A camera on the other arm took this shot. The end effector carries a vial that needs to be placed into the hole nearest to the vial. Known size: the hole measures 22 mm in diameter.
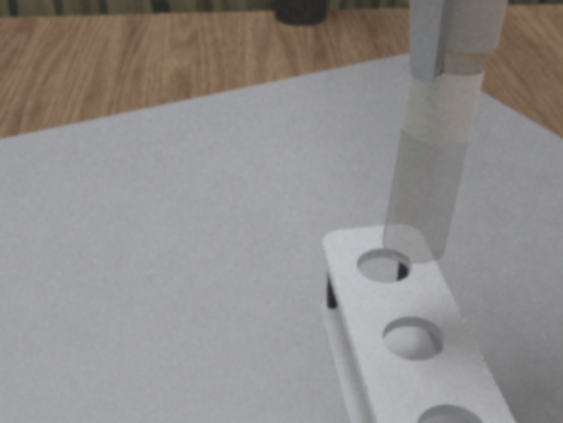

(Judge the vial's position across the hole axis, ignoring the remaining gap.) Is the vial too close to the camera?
No.
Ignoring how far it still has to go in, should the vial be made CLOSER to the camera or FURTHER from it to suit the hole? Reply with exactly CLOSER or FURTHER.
CLOSER
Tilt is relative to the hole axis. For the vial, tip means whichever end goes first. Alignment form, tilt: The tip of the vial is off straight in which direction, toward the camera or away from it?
The tip is off straight by 6° toward the camera.
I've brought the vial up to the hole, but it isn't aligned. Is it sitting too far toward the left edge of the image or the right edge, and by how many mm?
The left edge, 3.6 mm
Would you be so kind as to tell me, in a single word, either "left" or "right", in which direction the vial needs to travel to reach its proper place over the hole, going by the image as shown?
right
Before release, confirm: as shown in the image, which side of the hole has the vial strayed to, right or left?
Left
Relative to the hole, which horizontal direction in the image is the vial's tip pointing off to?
Left
